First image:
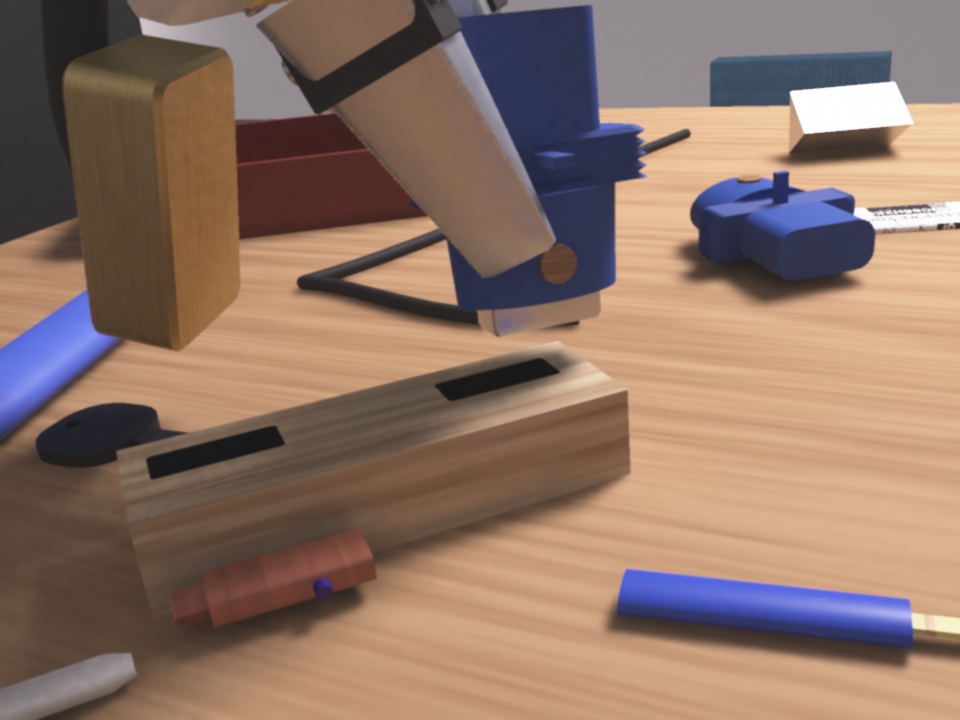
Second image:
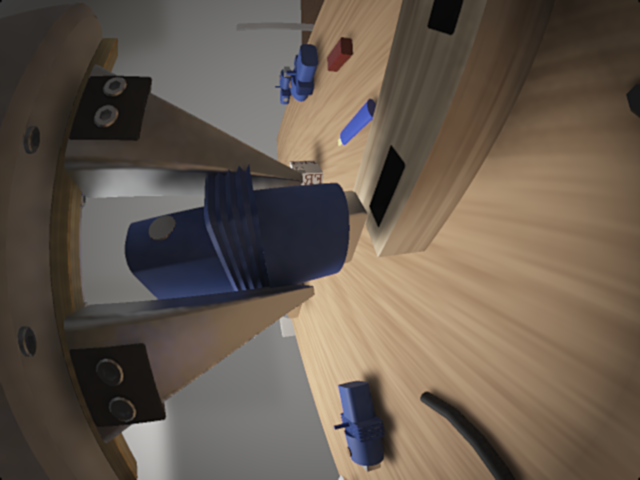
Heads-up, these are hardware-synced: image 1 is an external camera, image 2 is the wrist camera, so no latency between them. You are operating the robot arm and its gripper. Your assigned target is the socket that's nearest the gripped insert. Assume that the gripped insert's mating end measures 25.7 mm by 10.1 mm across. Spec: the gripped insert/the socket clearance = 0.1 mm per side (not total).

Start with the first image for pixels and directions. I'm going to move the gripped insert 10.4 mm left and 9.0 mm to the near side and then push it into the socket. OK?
No. Tilt the gripped insert's rear end 6° to the near side, pivoting on its tip. Then make that move, and slide it straight in.
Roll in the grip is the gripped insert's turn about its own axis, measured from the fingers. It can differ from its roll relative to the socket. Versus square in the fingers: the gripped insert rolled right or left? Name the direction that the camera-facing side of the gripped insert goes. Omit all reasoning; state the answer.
right
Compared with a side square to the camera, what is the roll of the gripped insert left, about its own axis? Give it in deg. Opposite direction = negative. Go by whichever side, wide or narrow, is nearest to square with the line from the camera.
-23
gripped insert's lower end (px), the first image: (540, 321)
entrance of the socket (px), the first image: (497, 378)
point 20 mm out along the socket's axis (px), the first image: (489, 291)
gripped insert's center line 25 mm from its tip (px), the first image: (530, 208)
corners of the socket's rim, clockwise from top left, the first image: (432, 384), (541, 357), (562, 372), (449, 402)
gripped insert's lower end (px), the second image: (353, 229)
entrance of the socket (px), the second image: (384, 188)
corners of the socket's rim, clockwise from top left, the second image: (390, 143), (406, 164), (378, 228), (368, 206)
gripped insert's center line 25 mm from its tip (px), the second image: (275, 243)
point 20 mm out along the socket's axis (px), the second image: (320, 190)
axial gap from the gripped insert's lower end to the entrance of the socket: 8.7 mm
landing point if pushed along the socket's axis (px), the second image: (377, 227)
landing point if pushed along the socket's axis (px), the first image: (543, 358)
